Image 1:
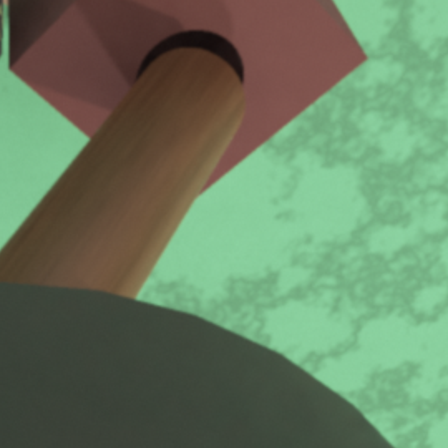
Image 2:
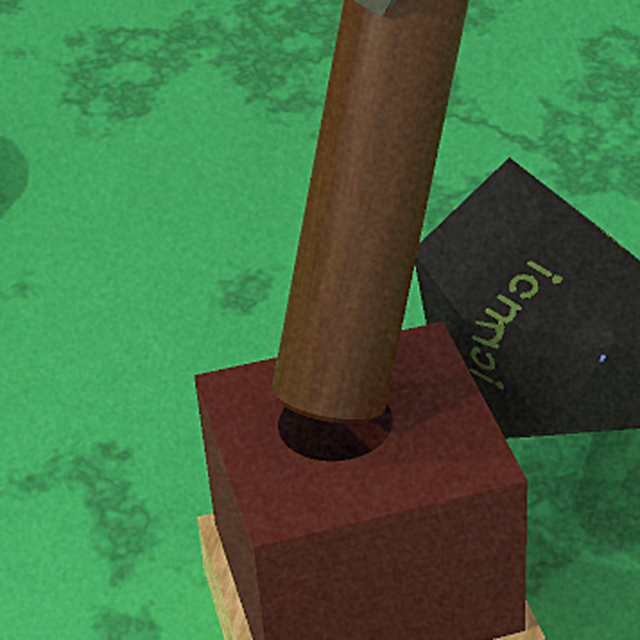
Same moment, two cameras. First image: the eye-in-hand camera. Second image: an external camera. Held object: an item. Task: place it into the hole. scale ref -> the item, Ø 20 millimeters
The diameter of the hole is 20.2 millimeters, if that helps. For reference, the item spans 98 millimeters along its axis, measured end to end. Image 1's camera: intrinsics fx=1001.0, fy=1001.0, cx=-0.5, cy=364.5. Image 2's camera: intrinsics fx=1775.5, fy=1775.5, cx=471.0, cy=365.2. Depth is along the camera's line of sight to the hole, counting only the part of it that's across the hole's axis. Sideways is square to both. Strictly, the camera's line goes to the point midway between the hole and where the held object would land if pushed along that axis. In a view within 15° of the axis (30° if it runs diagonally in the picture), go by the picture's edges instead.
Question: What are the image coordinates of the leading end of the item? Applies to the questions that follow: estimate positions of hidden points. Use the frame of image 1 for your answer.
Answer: [193, 97]
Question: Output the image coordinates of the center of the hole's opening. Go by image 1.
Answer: [189, 81]
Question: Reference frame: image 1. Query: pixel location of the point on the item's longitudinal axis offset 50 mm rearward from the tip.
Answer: [93, 239]
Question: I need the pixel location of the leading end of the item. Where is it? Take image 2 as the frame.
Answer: [327, 404]
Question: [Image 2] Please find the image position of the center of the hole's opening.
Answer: [335, 422]
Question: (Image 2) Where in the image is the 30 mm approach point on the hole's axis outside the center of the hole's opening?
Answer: [325, 285]
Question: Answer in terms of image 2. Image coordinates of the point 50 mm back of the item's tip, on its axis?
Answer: [382, 123]
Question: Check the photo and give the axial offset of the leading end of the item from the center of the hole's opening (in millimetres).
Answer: 3.9 mm
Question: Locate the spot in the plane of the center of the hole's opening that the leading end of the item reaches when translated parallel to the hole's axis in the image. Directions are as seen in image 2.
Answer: [328, 421]
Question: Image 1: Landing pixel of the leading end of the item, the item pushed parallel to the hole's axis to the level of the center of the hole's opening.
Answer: [190, 87]
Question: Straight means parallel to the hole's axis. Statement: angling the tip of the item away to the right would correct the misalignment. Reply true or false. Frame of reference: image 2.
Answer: true
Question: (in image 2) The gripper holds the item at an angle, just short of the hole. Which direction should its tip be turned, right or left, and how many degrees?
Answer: Right, 15 degrees
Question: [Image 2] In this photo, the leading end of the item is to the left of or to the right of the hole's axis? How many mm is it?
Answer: Left, 1.2 mm
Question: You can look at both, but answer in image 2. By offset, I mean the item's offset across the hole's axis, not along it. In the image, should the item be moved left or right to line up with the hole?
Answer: Right
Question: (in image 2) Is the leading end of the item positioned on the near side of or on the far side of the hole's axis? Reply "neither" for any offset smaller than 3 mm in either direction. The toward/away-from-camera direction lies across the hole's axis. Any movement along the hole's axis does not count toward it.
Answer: neither
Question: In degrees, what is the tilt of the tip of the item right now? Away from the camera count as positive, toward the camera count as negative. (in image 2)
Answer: -21°
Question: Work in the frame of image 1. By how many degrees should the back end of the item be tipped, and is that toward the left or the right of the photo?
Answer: 23°, toward the right.
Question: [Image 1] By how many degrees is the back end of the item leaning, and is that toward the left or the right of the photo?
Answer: 23°, toward the left.
